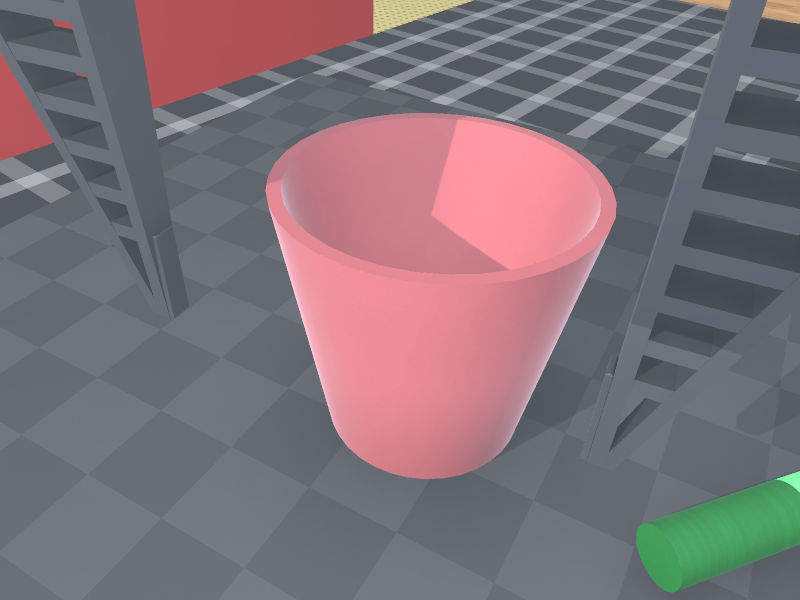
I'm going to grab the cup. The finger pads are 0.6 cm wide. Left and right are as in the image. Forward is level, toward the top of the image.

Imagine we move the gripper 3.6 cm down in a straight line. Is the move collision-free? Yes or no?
Yes
